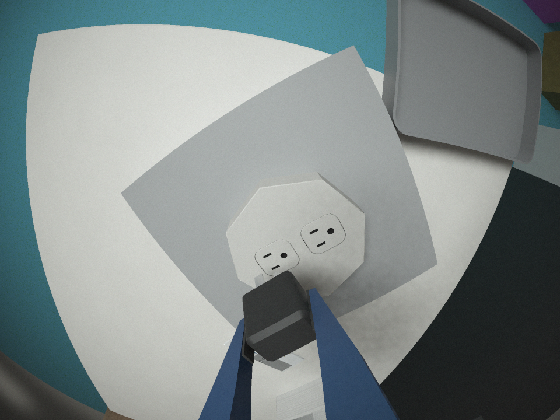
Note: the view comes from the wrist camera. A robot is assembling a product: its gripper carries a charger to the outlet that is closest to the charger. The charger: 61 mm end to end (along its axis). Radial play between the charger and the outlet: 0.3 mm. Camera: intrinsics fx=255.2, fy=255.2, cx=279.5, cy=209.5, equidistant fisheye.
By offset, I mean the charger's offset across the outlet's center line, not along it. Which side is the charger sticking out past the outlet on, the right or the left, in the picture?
left
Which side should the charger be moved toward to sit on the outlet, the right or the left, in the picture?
right
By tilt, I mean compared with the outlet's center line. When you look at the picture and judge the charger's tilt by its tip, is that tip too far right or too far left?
The tip is too far left.
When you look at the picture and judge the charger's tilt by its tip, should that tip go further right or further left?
The tip should go further right.
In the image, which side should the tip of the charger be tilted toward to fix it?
Right
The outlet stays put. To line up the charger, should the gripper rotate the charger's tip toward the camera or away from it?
Rotate the tip 4° toward the camera.
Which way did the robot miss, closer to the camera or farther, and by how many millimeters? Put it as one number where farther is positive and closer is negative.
+3 mm
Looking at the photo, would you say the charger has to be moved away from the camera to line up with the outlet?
No
